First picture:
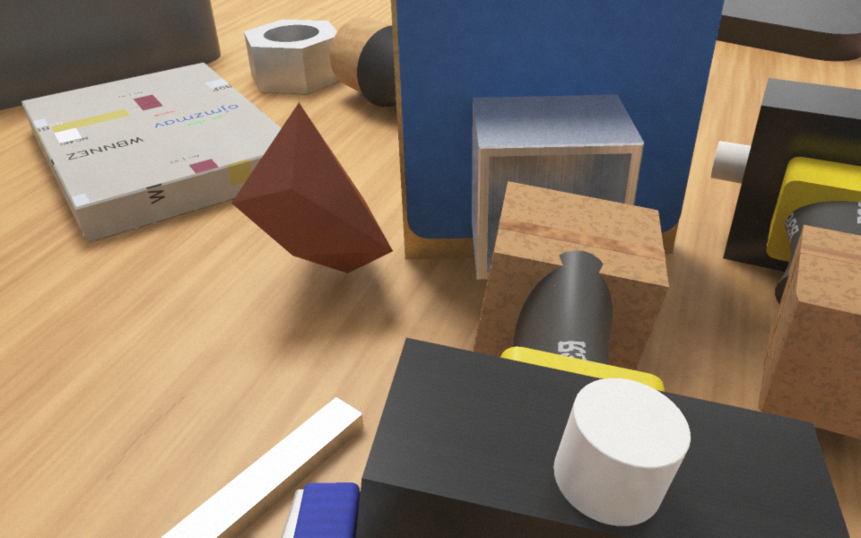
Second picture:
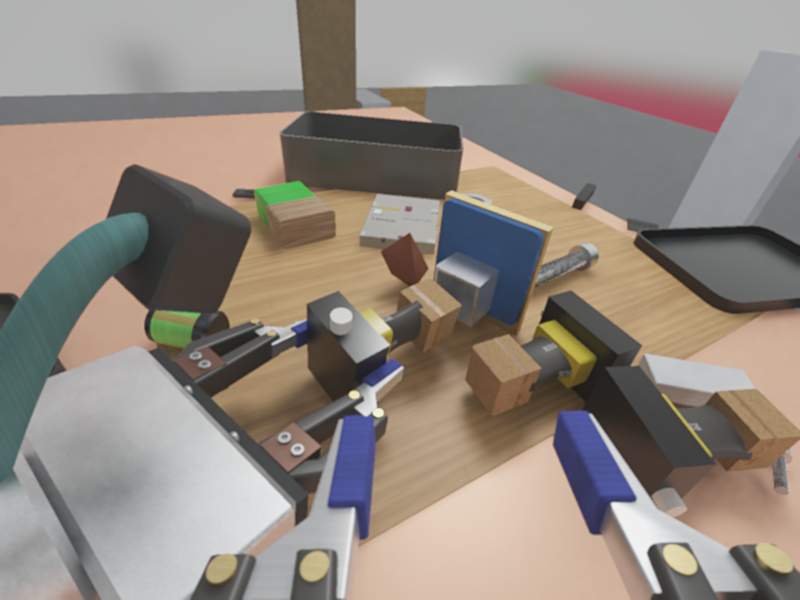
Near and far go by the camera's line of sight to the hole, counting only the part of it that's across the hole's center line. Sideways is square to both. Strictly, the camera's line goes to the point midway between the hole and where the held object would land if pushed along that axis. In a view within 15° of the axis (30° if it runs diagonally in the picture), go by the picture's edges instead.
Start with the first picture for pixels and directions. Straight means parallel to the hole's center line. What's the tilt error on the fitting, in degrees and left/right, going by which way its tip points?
10° right

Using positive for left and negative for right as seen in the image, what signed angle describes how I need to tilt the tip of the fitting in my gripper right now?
10°

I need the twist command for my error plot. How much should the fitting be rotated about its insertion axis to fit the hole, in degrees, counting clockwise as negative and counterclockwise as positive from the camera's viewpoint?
8°

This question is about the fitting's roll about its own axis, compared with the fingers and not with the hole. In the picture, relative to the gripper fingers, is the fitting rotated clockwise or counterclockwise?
It's rotated clockwise.
